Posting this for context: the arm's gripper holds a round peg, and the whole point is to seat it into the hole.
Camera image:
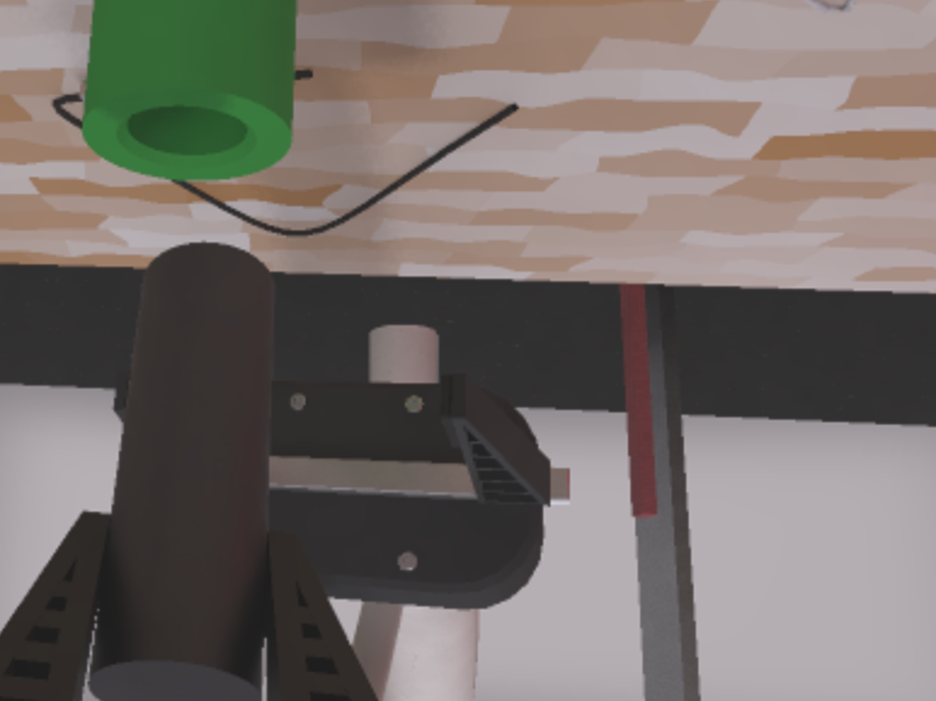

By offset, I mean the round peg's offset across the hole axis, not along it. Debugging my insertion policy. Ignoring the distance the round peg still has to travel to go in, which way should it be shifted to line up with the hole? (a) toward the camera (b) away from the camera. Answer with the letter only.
b

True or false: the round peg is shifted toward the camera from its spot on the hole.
True

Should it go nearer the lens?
No

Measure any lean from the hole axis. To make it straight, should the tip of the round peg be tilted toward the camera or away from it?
The tip should be tilted 23° toward the camera.

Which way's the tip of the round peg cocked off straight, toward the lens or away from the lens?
Away

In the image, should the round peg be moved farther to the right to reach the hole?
No

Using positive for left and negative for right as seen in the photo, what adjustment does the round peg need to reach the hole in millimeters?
+5.8 mm

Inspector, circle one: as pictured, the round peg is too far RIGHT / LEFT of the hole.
Right

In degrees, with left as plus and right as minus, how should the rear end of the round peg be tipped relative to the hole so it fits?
-2°
